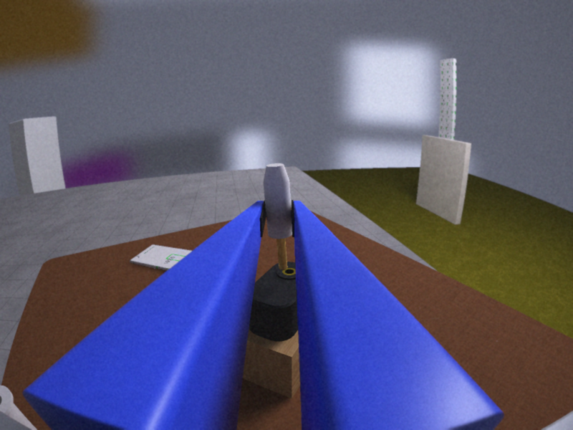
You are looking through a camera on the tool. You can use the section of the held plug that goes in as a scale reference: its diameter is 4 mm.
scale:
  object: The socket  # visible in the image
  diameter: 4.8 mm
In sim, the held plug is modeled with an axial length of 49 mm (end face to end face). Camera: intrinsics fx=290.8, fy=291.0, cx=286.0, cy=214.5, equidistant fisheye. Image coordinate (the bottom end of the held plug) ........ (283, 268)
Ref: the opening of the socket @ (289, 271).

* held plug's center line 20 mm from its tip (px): (280, 229)
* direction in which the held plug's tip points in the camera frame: [0.07, 0.94, 0.35]
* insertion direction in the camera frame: [0.01, 0.94, 0.34]
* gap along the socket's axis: 7 mm
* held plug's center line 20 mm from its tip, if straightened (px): (282, 229)
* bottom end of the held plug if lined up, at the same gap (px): (289, 259)
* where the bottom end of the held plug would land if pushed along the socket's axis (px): (283, 281)
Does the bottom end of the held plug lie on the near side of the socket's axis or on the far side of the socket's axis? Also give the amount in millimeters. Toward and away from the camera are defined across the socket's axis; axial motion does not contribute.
9 mm to the near side
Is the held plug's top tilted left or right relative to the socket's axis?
left
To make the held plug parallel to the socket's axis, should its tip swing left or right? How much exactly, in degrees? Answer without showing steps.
3° left
